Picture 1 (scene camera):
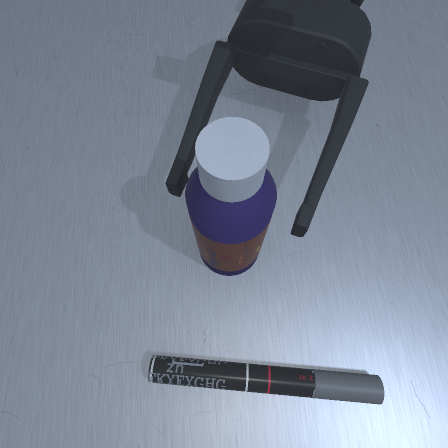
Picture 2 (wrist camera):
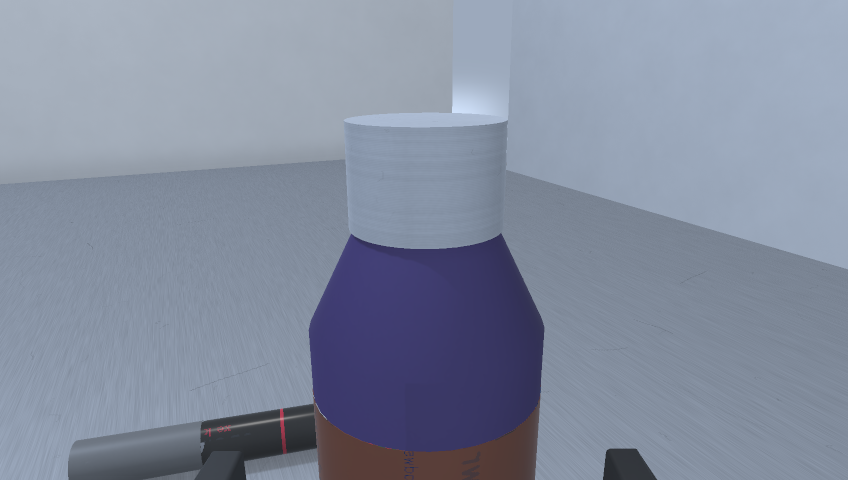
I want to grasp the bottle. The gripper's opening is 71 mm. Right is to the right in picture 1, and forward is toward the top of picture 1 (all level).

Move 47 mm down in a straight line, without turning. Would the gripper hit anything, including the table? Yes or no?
Yes
